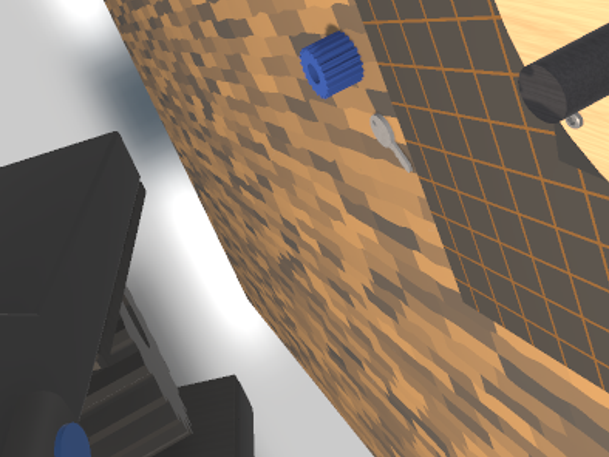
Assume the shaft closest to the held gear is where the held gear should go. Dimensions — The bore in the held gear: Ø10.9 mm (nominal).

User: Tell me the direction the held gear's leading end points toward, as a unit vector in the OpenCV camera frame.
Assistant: [0.88, -0.46, 0.10]
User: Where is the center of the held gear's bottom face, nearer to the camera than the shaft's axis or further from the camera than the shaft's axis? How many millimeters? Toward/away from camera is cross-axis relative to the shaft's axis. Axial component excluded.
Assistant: 0 mm
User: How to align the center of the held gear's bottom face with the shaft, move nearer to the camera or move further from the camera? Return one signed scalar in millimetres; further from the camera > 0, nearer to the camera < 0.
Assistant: 0
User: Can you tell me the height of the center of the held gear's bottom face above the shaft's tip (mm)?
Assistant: 75 mm
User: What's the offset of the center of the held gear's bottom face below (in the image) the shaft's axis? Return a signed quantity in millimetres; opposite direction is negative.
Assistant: 1
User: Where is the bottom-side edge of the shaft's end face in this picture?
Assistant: [558, 122]
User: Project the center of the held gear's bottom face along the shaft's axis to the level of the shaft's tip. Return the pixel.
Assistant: [541, 98]
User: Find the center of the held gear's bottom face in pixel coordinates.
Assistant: [133, 316]
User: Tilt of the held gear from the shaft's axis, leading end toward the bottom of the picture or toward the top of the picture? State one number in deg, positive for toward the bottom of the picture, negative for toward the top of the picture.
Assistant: -0.3
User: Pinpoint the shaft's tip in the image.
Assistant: [541, 94]
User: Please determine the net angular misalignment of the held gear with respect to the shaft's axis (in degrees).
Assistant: 0.9°
